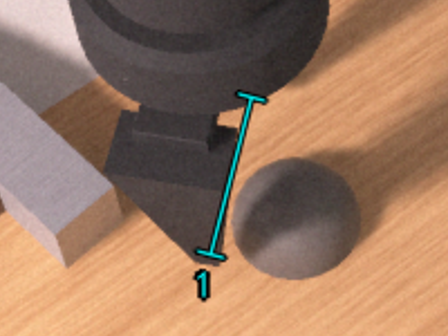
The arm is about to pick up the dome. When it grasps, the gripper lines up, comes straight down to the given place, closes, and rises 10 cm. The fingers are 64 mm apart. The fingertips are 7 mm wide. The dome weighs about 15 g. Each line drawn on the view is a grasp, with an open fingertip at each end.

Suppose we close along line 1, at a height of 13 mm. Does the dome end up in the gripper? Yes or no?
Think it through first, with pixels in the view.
Open fingertips: (210, 254) and (251, 97)
Way in: clear.
Between the pads: nothing. They close 2 mm to the side of it.
Answer: No
